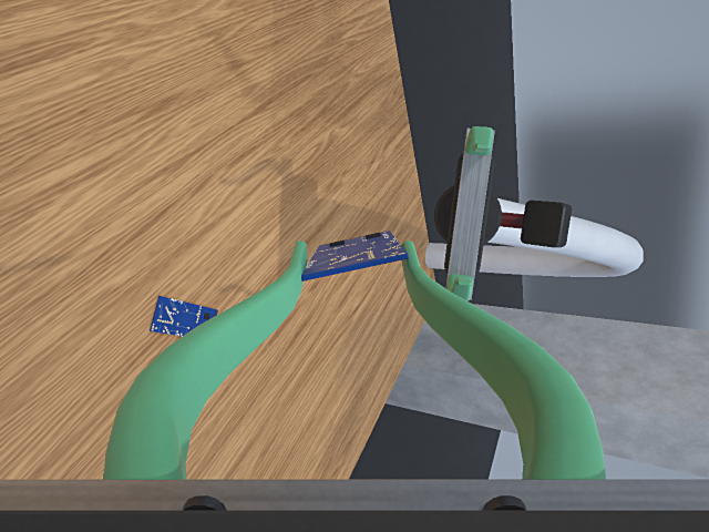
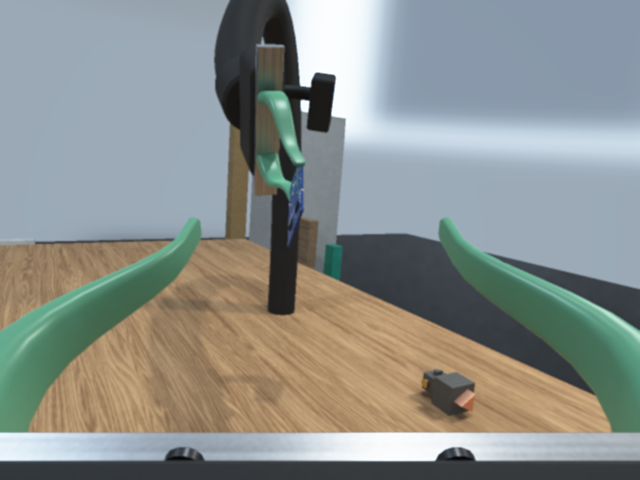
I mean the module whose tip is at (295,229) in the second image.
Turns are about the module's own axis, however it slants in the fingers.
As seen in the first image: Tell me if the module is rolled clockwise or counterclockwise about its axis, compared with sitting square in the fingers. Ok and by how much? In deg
12.2° counterclockwise

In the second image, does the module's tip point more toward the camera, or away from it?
toward

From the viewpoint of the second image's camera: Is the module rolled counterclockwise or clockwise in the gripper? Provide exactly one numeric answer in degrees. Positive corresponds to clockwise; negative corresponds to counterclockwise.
12.2
